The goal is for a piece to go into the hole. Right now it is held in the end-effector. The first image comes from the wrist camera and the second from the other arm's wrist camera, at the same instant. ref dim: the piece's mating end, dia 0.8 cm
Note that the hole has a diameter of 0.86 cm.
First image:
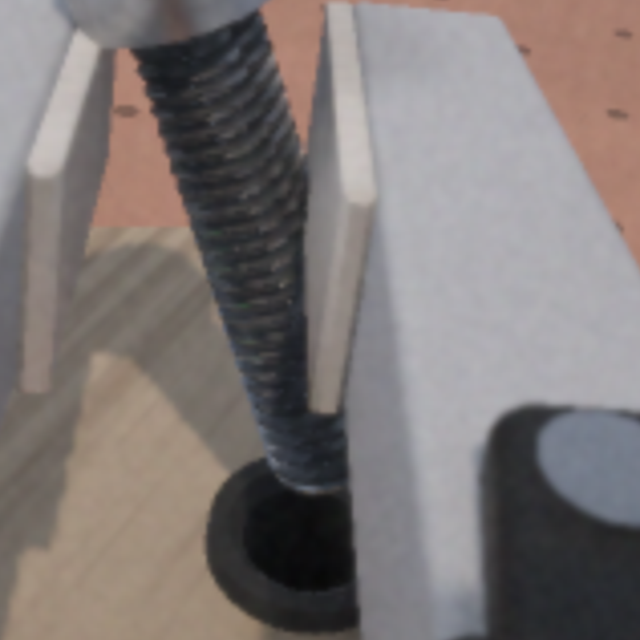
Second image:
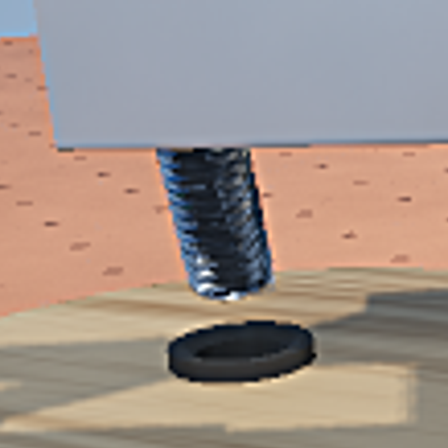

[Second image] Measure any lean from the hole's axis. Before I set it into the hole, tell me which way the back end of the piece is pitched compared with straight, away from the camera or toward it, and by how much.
Toward the camera by 21°
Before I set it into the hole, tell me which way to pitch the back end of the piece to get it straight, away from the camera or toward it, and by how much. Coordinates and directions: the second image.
Away from the camera by 21°
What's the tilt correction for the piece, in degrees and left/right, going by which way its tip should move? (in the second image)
5° left
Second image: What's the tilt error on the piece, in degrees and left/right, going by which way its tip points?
5° right
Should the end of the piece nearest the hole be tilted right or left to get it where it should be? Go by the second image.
left
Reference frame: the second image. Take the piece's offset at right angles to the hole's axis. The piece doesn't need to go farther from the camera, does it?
No, it doesn't.
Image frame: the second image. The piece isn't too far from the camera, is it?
Yes, it is.
